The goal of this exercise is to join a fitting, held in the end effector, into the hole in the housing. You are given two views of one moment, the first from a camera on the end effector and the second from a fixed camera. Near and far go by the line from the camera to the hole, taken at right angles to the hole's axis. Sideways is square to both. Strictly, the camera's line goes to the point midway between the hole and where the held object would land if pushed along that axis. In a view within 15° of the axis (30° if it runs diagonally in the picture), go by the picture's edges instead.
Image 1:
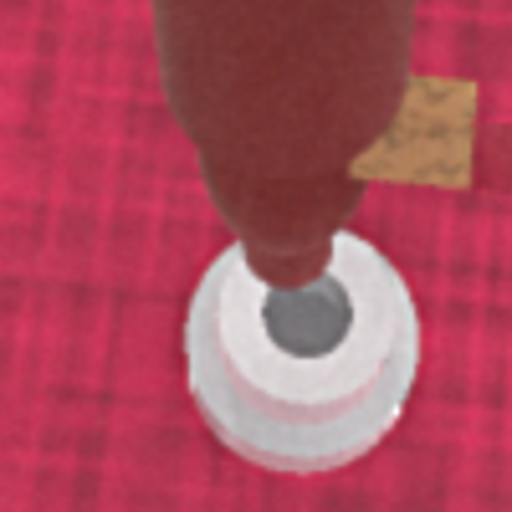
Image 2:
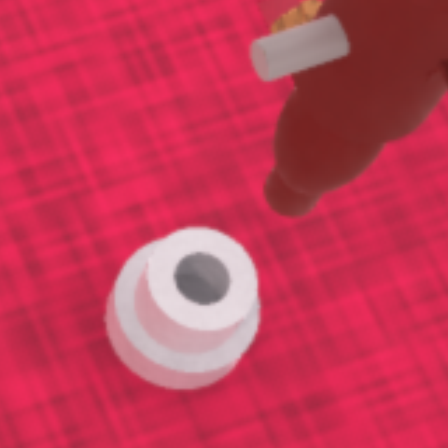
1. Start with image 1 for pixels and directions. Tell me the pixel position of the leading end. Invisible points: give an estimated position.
(287, 246)
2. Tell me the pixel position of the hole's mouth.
(307, 312)
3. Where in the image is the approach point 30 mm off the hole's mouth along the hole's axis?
(332, 175)
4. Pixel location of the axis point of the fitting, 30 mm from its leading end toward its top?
(284, 26)
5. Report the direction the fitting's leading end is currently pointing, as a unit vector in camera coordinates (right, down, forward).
[0.01, 0.54, 0.84]
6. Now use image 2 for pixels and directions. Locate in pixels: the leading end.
(290, 192)
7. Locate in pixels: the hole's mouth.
(202, 278)
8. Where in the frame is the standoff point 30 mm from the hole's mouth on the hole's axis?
(280, 148)
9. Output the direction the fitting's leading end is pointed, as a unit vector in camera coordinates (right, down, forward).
[-0.03, 0.32, 0.95]
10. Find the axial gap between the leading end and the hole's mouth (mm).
23.0 mm
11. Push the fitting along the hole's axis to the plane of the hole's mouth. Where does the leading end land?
(229, 288)
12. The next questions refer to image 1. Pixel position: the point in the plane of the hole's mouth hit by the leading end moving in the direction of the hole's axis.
(273, 343)
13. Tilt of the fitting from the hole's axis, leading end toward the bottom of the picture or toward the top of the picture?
Down
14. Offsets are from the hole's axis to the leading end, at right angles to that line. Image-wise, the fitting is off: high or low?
Low
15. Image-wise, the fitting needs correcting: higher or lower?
Higher
